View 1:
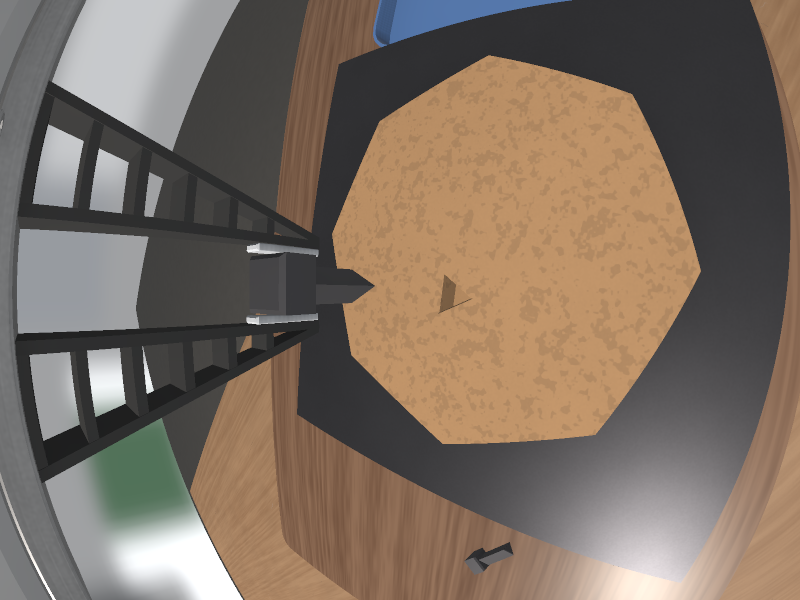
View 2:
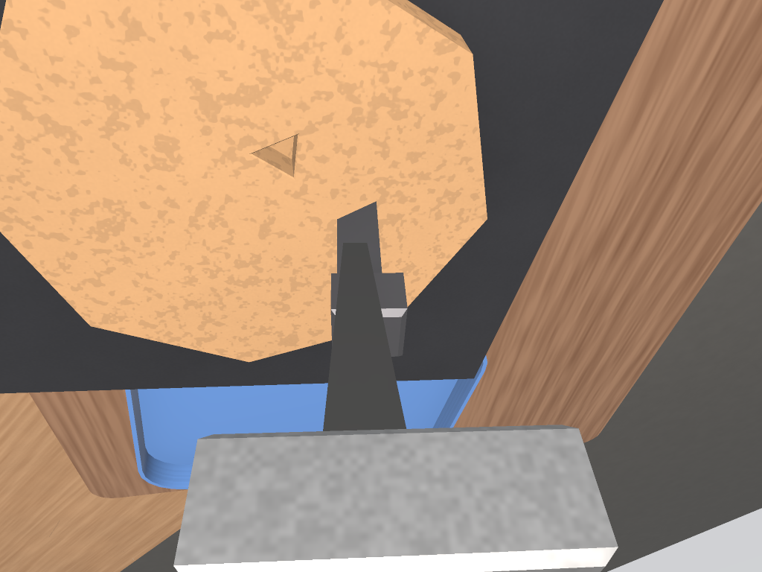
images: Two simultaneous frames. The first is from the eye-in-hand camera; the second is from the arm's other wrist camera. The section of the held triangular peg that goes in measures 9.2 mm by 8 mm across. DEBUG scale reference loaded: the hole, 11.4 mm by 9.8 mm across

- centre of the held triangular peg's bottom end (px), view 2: (362, 218)
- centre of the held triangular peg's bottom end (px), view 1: (360, 286)
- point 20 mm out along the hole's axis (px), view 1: (408, 294)
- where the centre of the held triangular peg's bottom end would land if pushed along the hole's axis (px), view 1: (408, 287)
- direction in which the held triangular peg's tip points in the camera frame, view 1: [0.54, 0.00, 0.84]

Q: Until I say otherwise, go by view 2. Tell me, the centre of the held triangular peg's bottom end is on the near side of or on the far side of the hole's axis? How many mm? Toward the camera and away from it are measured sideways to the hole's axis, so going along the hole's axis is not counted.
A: far side, 4 mm

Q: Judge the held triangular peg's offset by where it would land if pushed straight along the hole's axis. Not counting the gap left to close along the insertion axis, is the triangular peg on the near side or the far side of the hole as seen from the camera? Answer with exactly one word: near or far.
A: far
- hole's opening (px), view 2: (281, 156)

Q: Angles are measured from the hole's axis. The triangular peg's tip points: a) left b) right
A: b
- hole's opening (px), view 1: (450, 294)
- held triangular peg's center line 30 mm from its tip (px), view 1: (270, 284)
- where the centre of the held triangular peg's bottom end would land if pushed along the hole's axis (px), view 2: (349, 160)
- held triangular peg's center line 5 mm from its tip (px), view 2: (363, 234)
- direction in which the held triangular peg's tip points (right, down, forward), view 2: [-0.05, -0.71, 0.70]
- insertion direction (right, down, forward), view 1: [0.63, 0.01, 0.77]

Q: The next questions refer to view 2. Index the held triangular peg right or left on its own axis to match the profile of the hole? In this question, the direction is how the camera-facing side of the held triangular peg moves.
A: right

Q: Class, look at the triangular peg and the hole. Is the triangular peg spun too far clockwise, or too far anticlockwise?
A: anticlockwise

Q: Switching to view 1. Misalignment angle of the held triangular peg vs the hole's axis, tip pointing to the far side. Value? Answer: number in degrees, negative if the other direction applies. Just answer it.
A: 6

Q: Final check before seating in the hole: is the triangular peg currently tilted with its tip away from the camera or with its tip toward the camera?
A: It is tilted with its tip 6° away from the camera.

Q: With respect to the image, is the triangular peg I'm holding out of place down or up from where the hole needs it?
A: up

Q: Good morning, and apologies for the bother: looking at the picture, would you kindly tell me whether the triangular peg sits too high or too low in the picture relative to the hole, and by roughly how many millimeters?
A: Too high, by 2 mm
